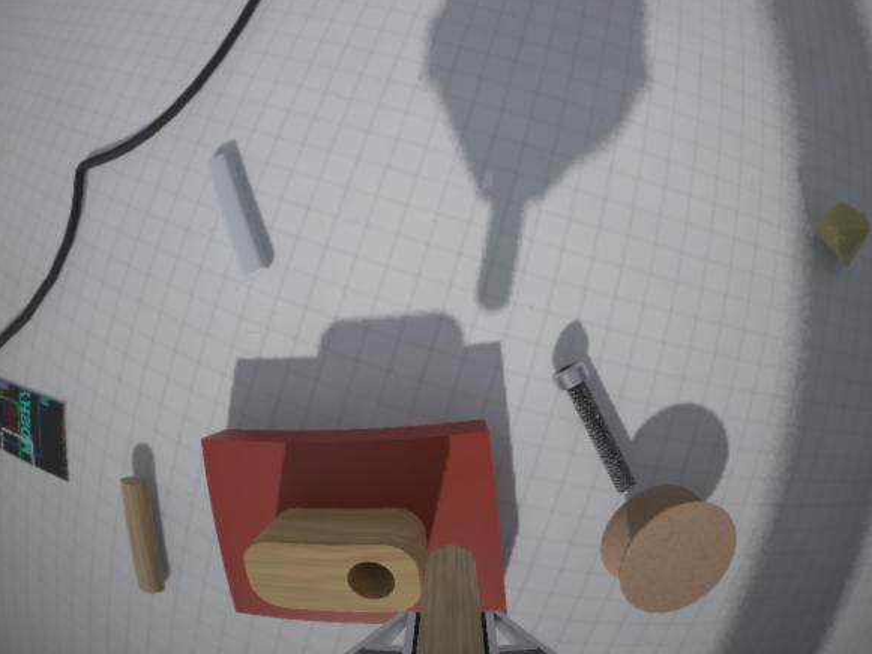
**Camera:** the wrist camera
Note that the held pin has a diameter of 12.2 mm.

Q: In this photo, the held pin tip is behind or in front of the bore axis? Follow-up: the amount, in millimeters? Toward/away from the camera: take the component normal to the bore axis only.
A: In front, 12.9 mm
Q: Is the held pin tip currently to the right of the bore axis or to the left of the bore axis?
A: Right
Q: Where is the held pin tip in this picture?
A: (451, 565)
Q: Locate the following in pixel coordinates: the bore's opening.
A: (371, 580)
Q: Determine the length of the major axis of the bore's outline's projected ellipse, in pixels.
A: 48 px
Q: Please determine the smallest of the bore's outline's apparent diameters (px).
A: 37 px
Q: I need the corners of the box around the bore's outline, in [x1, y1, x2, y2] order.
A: [347, 561, 395, 599]
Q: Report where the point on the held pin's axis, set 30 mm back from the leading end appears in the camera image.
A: (450, 629)
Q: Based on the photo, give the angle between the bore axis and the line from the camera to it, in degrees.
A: 31.8 degrees
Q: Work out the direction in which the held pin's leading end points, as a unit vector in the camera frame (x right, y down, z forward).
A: [0.00, 0.26, 0.97]
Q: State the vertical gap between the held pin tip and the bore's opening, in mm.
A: 6.0 mm
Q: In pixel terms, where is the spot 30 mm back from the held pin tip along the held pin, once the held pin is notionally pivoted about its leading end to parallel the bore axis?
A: (451, 629)
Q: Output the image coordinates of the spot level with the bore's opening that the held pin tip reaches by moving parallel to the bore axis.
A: (451, 555)
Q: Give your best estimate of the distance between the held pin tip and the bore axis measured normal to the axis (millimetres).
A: 23.6 mm
